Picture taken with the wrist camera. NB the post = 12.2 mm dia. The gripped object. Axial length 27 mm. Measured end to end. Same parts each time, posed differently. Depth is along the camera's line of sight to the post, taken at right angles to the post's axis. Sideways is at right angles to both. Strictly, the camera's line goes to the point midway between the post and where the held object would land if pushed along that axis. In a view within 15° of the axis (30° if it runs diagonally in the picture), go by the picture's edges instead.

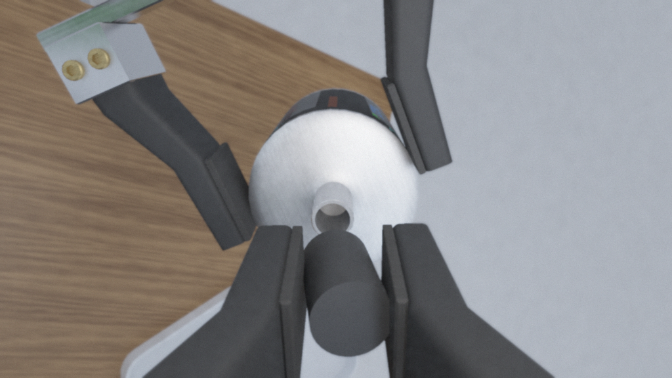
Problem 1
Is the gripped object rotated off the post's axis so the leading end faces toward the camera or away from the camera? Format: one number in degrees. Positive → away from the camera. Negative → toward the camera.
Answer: 0
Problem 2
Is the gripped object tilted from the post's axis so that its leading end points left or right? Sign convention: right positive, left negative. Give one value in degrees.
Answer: -8
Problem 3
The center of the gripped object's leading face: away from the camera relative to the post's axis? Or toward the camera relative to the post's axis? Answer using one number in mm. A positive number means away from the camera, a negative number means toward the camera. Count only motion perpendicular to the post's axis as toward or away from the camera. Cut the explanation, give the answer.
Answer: 3
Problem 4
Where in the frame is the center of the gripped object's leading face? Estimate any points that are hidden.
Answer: (334, 260)
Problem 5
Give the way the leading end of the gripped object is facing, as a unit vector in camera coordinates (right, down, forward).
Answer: [-0.13, -0.29, 0.95]

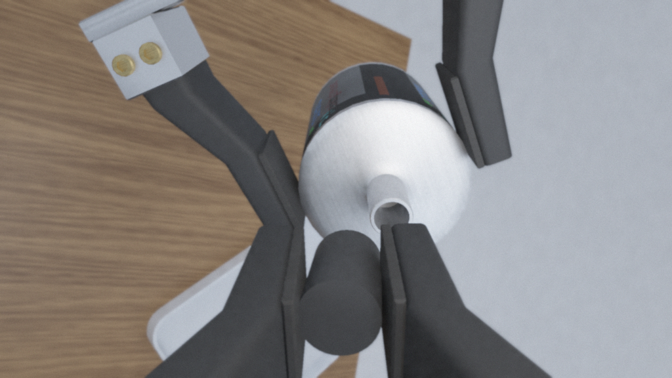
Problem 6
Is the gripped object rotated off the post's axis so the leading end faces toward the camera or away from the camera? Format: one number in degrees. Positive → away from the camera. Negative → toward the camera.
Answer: 8
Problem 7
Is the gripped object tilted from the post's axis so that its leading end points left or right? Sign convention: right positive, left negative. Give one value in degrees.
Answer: 4
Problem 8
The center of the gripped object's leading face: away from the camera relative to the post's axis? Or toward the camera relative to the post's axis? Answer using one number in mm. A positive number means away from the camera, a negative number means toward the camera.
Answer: 1
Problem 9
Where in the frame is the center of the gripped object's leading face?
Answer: (347, 260)
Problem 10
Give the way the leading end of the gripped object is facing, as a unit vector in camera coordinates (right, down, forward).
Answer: [0.09, -0.28, 0.96]

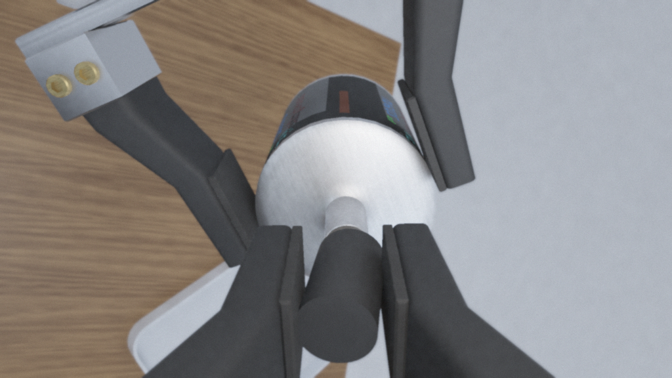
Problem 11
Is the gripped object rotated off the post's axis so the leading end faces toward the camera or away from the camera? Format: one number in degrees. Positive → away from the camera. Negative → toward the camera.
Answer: 0
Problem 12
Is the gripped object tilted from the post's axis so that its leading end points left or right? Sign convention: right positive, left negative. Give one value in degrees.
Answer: 8
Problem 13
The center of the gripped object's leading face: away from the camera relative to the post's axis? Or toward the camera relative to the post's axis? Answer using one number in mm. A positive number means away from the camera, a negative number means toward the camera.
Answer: -2
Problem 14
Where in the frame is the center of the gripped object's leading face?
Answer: (351, 257)
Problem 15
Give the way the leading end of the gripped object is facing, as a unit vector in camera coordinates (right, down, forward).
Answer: [0.14, -0.40, 0.90]

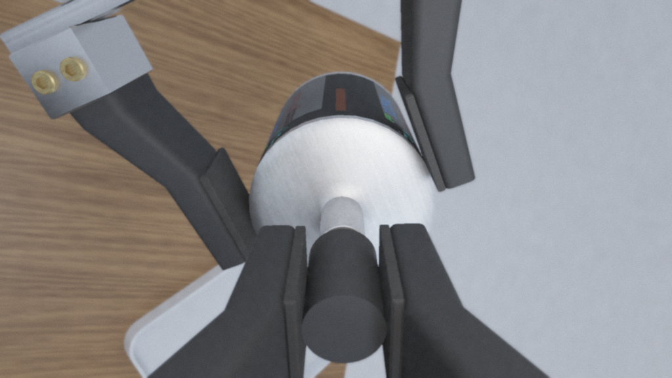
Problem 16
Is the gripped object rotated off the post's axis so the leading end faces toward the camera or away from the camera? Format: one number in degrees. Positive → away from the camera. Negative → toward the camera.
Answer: 0
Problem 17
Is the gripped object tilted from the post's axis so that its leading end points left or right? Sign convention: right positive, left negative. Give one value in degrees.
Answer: 0
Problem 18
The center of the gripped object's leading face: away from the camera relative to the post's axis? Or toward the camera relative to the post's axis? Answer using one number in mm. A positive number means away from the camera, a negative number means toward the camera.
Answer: 0
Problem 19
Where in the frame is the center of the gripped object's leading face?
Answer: (342, 258)
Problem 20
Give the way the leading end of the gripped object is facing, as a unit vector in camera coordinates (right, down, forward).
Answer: [0.00, -0.40, 0.92]

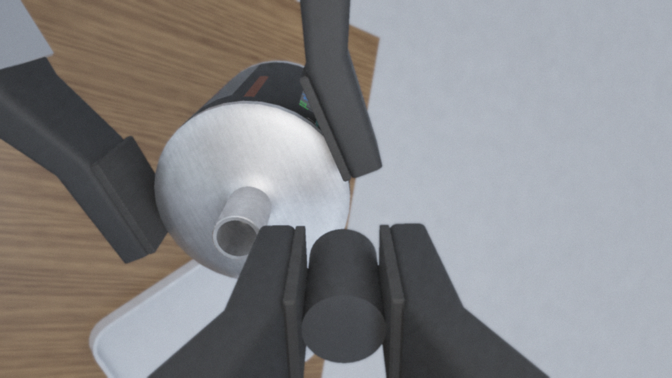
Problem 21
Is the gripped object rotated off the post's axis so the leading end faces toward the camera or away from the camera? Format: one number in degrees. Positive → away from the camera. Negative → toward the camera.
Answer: 0
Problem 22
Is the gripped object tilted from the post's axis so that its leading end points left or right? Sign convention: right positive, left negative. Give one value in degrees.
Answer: 0
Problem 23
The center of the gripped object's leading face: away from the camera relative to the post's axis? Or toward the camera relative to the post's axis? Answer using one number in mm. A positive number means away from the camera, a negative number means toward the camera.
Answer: 0
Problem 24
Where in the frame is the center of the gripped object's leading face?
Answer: (343, 258)
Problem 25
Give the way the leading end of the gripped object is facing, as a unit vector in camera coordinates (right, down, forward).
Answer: [0.01, -0.40, 0.92]

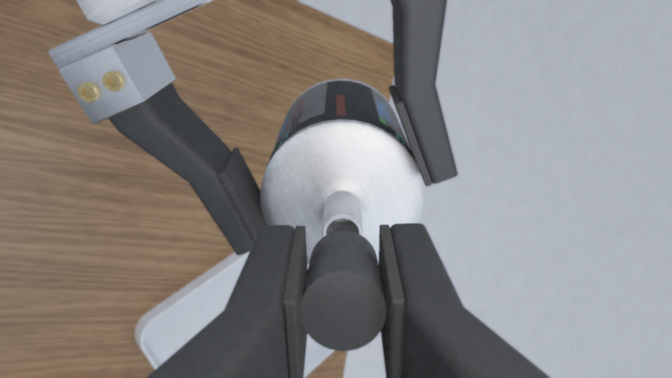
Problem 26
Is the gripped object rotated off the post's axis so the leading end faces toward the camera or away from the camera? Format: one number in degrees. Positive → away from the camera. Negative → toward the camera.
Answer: 12
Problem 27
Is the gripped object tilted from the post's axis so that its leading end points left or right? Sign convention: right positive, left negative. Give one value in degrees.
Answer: 1
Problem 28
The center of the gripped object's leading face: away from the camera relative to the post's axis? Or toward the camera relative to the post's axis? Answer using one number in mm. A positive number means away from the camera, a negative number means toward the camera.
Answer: -5
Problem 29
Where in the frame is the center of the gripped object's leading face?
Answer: (343, 262)
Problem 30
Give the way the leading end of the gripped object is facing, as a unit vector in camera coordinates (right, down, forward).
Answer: [0.02, -0.21, 0.98]

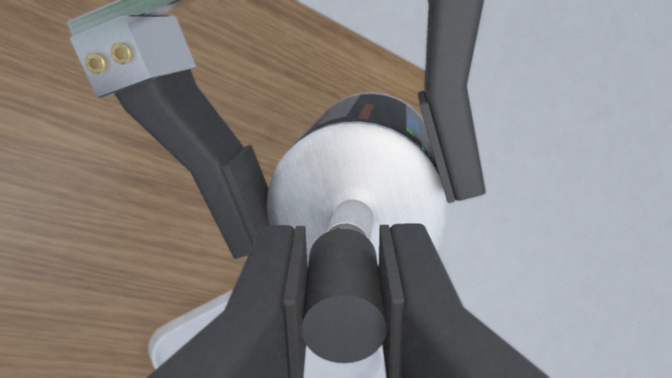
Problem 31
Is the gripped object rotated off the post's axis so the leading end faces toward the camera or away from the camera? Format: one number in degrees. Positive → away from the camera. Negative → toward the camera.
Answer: -3
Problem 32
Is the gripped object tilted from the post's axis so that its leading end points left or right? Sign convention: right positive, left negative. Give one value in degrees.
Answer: -9
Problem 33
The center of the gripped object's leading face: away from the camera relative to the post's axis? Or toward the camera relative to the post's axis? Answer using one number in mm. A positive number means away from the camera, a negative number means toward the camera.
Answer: 0
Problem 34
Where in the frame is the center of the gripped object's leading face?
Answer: (342, 258)
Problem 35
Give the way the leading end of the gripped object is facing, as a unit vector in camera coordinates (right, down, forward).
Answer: [0.00, -0.40, 0.92]

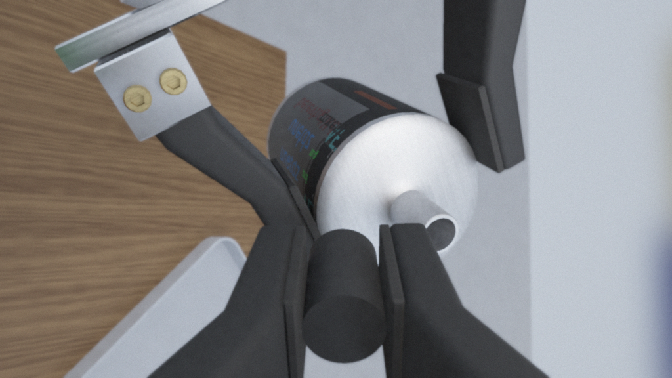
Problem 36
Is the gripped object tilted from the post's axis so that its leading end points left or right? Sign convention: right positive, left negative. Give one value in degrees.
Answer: 16
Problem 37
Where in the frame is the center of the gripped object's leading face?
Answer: (342, 258)
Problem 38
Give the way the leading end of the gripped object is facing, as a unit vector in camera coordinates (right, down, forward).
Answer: [0.00, -0.40, 0.92]
